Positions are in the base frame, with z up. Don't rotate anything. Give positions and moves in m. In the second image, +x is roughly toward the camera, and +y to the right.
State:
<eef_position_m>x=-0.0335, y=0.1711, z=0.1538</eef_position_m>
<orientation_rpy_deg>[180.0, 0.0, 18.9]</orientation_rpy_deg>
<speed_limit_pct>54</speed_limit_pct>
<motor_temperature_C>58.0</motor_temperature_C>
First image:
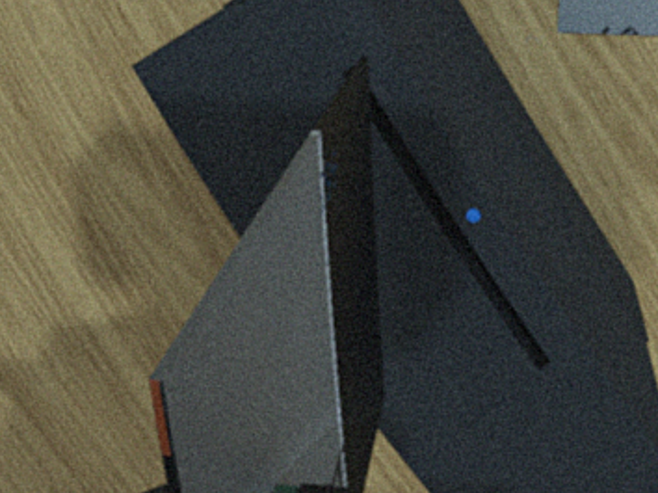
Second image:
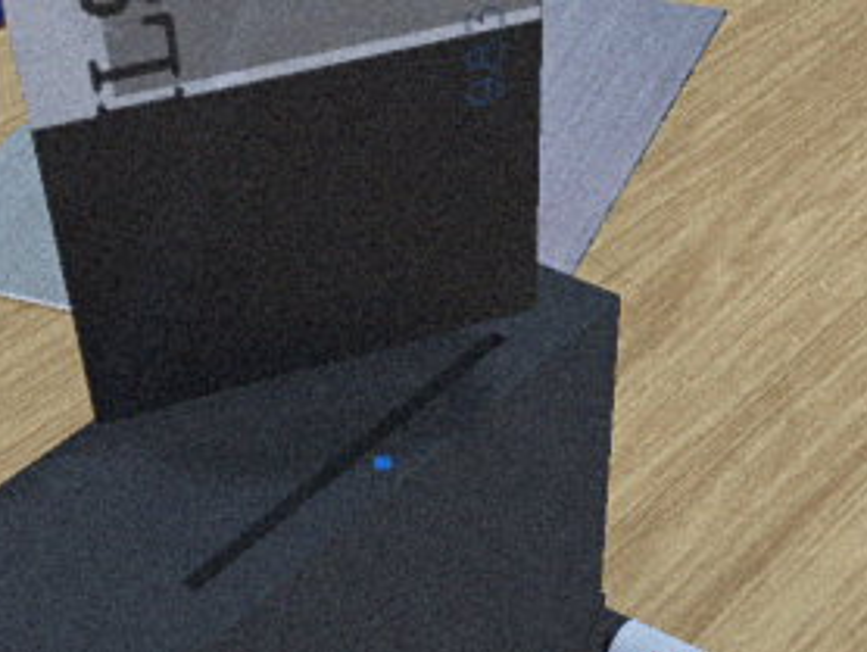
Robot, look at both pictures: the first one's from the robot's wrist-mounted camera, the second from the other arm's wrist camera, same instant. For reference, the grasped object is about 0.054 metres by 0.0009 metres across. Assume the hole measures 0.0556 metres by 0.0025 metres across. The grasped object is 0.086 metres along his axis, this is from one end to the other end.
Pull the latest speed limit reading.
54%
